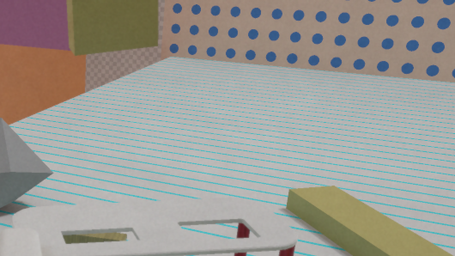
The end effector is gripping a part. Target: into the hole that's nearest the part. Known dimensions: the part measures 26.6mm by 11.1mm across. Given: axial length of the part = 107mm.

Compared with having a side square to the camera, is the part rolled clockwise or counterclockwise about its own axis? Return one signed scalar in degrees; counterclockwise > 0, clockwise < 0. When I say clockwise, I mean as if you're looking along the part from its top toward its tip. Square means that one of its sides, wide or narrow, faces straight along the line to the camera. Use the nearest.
+12
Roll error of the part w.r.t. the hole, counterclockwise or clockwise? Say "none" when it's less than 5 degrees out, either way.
none
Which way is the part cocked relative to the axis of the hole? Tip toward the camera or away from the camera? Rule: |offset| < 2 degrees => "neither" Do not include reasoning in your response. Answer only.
Away
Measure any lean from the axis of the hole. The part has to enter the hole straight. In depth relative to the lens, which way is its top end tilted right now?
Toward the lens
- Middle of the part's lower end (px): [112, 46]
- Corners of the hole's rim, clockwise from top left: [60, 231], [132, 227], [140, 240], [65, 244]
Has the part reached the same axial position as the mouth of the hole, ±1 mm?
No
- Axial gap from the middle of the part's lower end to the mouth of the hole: 66.3 mm
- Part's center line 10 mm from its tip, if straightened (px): [114, 14]
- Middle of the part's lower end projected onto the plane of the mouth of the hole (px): [104, 235]
